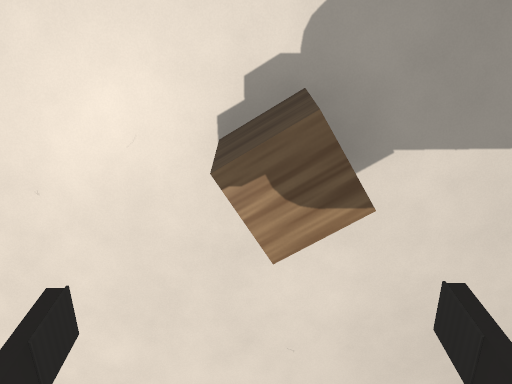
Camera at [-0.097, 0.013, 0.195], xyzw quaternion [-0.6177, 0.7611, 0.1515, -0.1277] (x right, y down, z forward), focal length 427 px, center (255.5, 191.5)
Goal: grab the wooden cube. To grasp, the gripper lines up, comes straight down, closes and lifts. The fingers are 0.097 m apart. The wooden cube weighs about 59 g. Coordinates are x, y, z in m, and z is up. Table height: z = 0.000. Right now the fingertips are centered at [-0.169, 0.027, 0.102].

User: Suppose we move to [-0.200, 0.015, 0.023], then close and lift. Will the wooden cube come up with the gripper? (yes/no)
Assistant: no
